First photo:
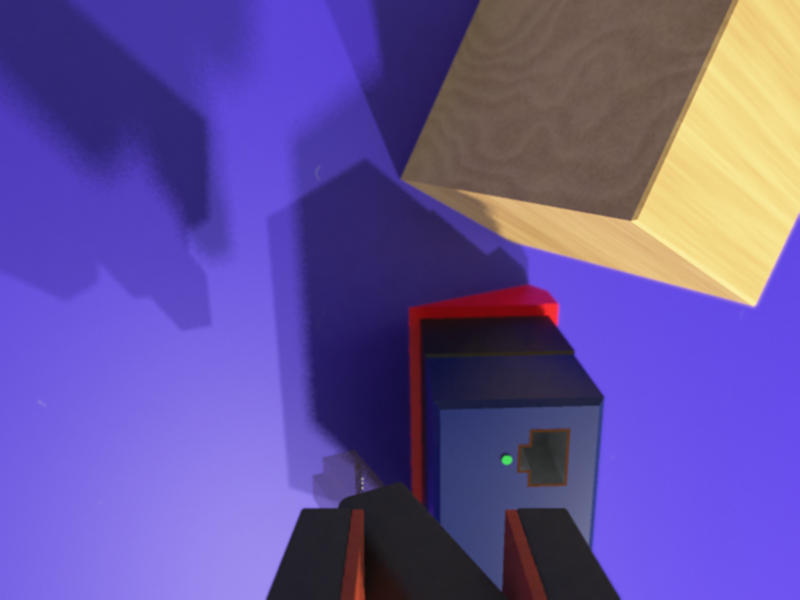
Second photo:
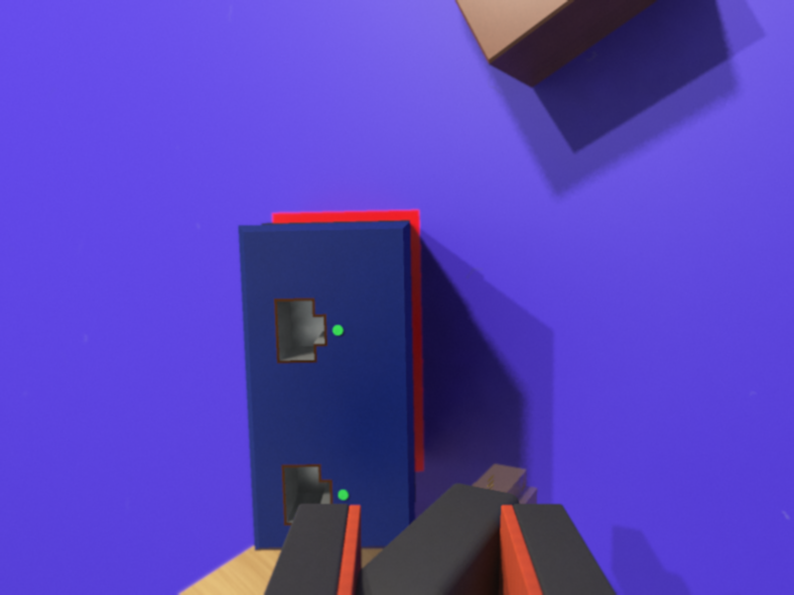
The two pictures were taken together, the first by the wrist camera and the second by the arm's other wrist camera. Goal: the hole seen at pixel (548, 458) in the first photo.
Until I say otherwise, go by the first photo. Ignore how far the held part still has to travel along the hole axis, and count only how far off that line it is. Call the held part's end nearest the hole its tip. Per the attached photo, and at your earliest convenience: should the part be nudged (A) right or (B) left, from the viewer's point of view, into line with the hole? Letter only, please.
A
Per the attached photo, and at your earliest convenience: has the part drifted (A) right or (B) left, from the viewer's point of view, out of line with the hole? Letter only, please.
B
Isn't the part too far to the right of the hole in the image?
No
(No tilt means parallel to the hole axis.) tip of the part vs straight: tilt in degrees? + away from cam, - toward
-5°
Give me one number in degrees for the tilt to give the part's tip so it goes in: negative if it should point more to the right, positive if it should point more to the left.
-26°
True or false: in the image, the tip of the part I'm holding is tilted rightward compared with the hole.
False
